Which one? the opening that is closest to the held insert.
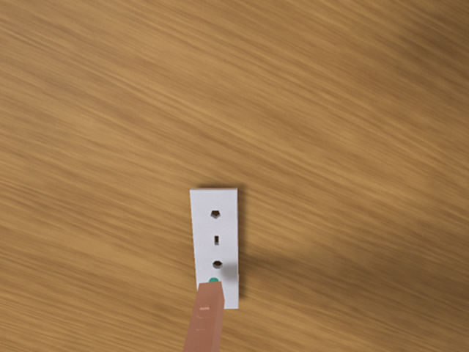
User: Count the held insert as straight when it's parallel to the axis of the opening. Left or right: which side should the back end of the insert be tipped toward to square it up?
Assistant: Right
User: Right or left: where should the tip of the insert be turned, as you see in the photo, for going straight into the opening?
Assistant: left
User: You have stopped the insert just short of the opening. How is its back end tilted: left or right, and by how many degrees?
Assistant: Left, 2°
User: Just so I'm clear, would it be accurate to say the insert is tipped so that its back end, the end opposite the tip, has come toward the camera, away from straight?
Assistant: Yes
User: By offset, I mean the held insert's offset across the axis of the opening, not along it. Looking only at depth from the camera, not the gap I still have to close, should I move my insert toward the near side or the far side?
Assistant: Toward the near side.
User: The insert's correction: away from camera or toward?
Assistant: Toward the camera.
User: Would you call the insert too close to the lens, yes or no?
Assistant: No
